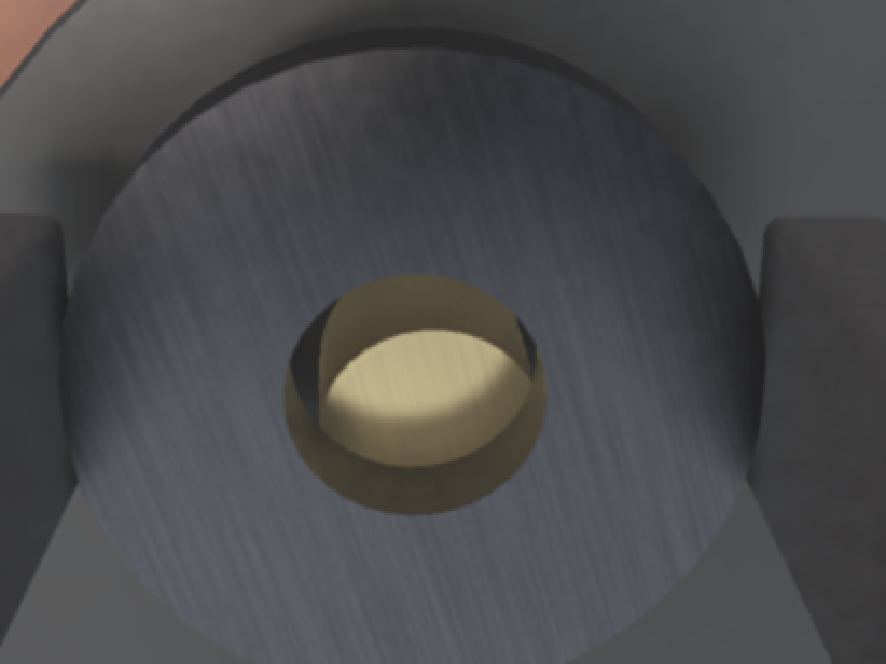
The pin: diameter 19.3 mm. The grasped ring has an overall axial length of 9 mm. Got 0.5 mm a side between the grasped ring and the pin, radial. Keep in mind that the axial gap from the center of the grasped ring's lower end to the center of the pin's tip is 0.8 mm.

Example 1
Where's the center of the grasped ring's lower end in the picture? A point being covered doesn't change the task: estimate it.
(413, 355)
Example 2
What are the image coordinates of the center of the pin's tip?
(431, 436)
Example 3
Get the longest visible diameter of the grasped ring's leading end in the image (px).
660
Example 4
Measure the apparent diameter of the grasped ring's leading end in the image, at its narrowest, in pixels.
607
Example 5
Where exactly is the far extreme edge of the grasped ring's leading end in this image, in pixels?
(446, 635)
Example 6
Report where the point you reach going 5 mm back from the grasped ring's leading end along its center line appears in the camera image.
(415, 380)
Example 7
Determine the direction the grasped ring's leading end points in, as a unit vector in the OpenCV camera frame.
[-0.04, -0.36, 0.93]
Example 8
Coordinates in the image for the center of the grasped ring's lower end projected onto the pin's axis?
(432, 440)
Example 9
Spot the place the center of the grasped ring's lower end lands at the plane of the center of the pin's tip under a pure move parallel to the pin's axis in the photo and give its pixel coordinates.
(413, 352)
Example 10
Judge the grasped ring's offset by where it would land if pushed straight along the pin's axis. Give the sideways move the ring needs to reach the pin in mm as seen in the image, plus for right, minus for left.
+1 mm
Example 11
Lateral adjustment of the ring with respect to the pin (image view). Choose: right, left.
Right
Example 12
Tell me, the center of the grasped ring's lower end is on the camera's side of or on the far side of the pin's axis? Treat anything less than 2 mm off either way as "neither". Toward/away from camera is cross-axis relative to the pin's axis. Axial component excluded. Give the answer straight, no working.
Camera's side
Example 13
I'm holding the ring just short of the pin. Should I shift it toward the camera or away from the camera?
I should shift it away from the camera.
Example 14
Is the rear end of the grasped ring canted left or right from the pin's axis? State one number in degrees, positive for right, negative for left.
-1.3
